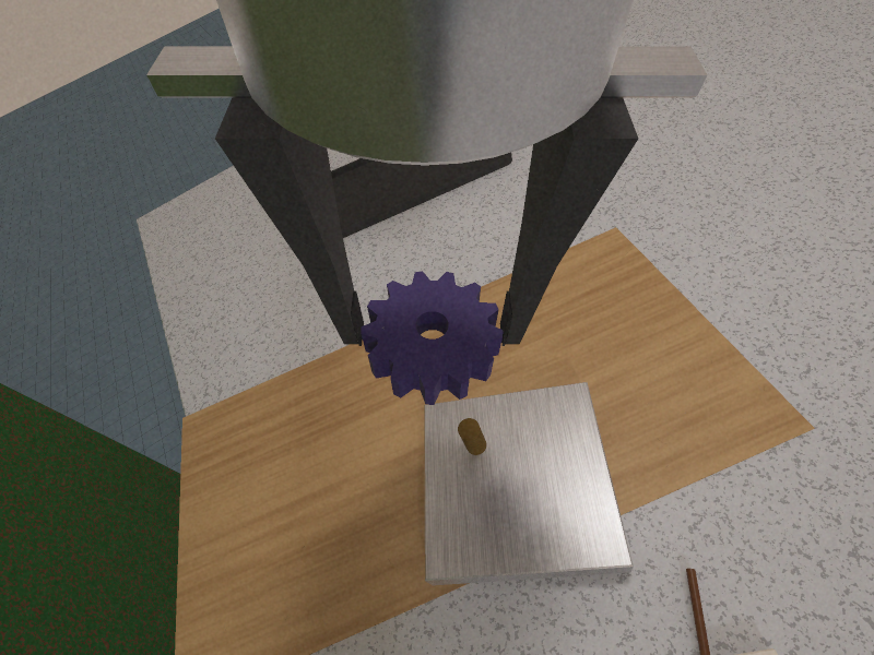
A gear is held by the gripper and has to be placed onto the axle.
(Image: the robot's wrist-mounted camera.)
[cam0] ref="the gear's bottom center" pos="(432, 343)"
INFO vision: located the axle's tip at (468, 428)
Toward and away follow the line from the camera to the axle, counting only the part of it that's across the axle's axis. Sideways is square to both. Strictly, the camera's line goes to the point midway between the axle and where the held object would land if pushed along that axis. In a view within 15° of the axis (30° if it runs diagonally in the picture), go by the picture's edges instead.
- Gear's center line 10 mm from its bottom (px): (432, 331)
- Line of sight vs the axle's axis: 27 degrees
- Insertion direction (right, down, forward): [0.25, 0.58, 0.77]
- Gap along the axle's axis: 95 mm
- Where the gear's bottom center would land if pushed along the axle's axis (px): (471, 427)
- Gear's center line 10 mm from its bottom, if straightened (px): (426, 330)
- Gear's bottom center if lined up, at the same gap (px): (428, 343)
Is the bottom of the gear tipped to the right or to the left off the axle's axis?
Left
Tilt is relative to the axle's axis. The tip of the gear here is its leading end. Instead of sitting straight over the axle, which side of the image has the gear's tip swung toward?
Left
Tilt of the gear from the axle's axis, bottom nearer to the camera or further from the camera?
Further
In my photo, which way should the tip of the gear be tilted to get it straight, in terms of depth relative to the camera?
Toward the camera
